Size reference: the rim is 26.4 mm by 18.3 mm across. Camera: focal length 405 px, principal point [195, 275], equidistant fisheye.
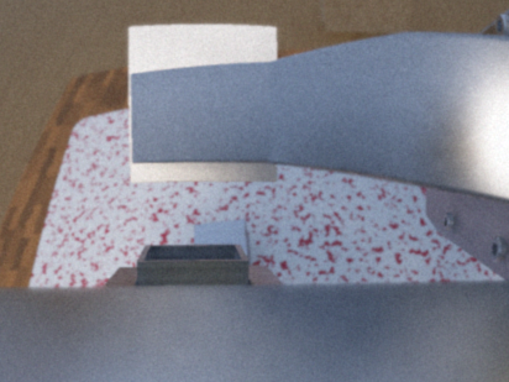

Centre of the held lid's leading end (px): [203, 178]
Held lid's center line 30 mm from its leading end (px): [201, 54]
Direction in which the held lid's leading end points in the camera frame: [0.01, 0.96, 0.29]
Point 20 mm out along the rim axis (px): [191, 172]

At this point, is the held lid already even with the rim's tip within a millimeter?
No
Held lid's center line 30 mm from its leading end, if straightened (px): [201, 54]
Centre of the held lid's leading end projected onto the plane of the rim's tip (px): [203, 255]

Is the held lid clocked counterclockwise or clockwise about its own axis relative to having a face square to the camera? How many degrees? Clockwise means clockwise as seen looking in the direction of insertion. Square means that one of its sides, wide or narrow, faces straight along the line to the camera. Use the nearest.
Counterclockwise, 1.5 degrees

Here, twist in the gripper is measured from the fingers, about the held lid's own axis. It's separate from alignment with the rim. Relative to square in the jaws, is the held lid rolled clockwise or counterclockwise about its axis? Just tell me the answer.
Counterclockwise

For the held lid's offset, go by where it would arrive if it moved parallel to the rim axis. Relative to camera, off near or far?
Near

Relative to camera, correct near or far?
Far

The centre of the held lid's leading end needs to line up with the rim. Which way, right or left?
Left

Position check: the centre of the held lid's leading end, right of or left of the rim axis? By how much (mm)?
Right, 2.7 mm
